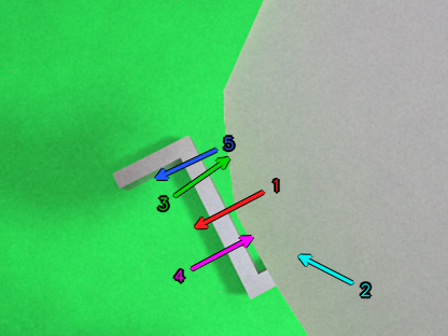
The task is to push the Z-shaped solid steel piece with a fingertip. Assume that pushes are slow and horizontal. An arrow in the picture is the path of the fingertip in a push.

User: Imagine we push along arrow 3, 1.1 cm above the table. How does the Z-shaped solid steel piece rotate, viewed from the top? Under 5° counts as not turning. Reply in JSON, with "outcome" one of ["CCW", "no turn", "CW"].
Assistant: {"outcome": "CW"}
